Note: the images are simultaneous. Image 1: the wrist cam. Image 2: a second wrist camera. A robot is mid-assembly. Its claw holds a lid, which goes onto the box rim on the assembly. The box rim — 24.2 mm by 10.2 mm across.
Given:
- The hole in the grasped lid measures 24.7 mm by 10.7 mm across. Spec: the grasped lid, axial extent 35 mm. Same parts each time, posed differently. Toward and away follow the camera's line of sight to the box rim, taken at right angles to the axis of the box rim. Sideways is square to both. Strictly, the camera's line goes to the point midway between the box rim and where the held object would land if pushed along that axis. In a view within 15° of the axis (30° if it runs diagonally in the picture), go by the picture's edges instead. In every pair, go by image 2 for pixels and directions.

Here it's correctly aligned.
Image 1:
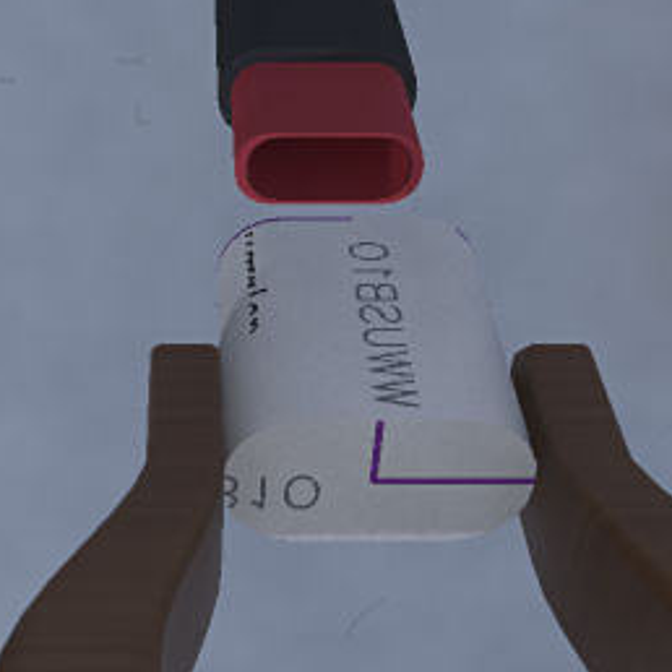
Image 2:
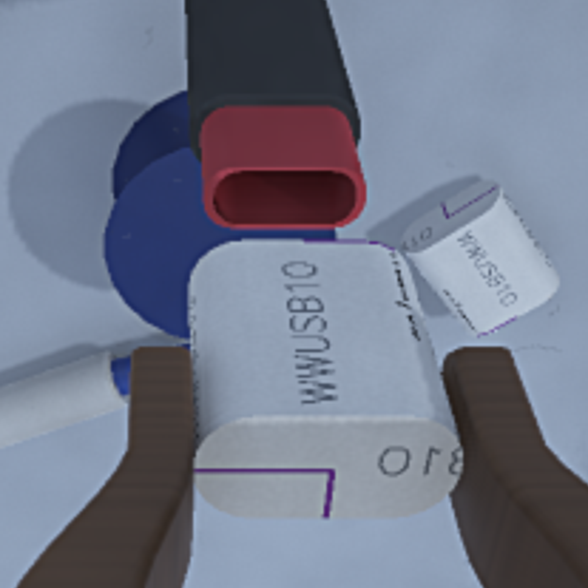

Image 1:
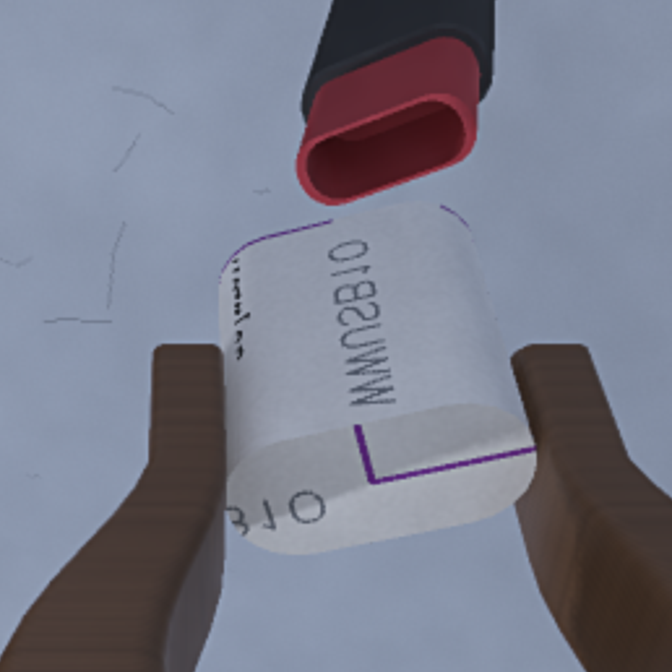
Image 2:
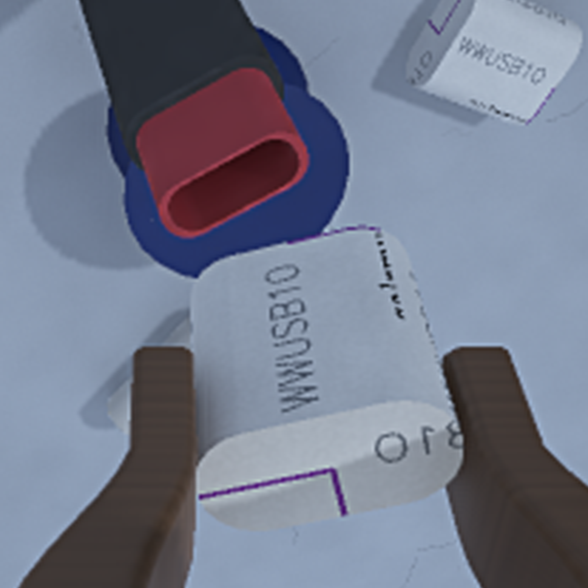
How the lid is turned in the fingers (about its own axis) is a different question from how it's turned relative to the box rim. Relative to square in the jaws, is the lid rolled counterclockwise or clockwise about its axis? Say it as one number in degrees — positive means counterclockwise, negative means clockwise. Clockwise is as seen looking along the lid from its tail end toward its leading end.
+16

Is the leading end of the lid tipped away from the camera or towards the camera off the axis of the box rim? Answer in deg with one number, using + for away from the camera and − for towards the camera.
+8

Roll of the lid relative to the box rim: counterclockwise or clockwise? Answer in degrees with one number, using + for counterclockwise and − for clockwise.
-11

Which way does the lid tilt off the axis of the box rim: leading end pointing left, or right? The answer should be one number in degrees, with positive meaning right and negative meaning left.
+9

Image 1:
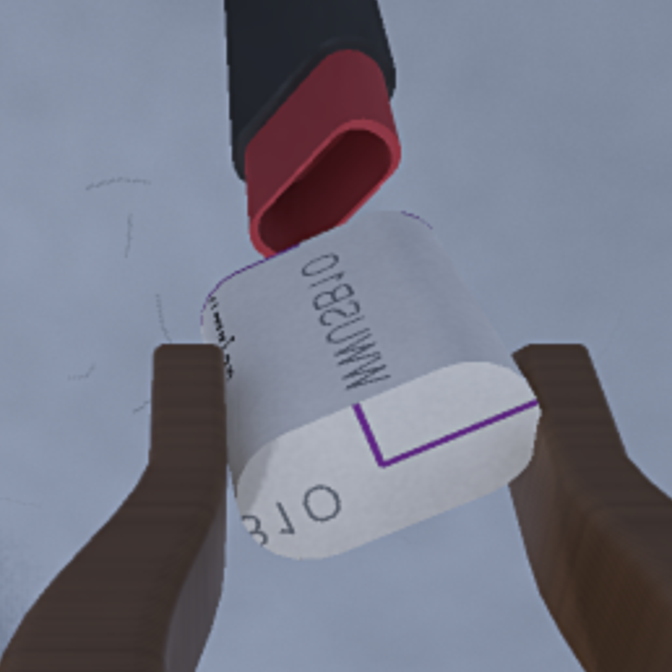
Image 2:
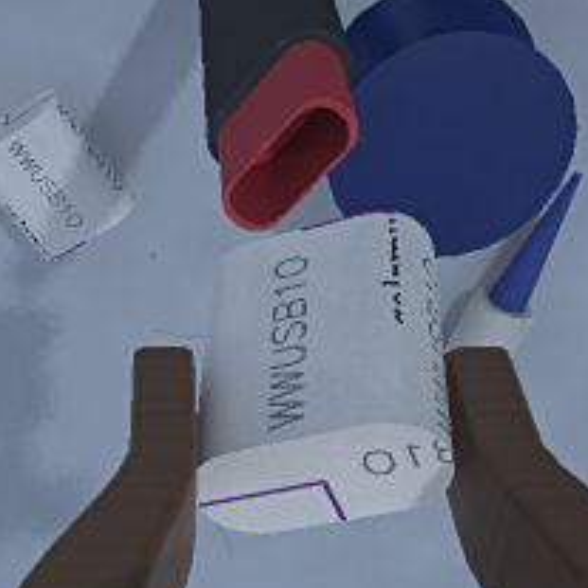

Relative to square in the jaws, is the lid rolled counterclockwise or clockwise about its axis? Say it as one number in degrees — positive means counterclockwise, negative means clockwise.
+24

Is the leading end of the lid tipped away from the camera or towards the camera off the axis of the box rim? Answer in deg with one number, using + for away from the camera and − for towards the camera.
-7

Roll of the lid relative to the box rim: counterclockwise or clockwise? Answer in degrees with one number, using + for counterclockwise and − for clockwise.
-29

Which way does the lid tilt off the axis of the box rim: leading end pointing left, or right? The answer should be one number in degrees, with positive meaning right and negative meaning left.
+7

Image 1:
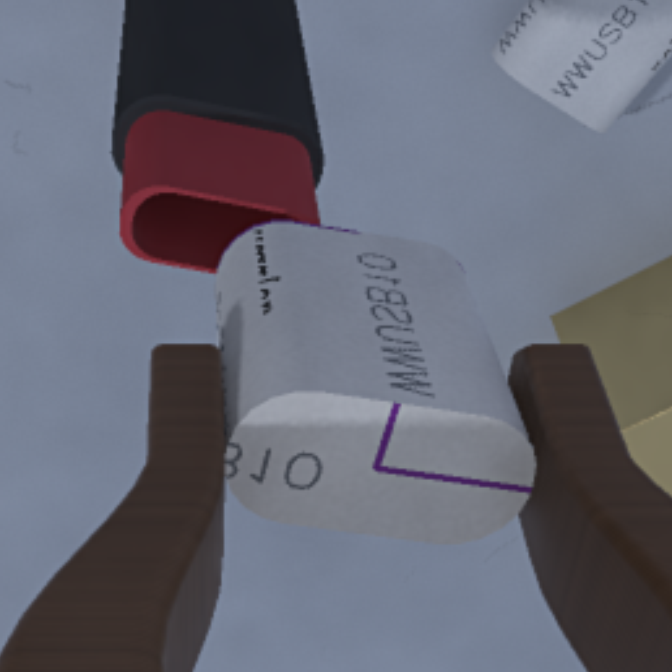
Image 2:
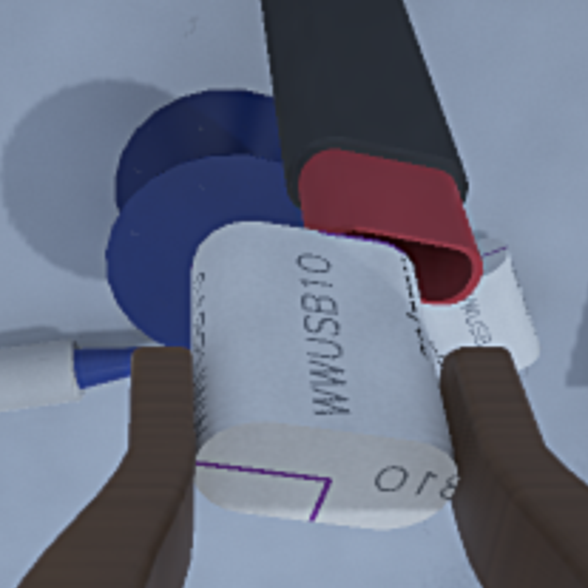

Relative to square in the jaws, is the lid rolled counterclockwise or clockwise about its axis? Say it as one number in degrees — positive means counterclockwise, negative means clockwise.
-10

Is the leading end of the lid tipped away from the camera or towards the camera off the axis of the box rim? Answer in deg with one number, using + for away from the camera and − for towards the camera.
-3

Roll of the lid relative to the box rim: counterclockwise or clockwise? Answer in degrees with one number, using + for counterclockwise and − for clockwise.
+2

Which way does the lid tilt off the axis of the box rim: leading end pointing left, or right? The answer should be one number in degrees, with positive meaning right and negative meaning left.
+1
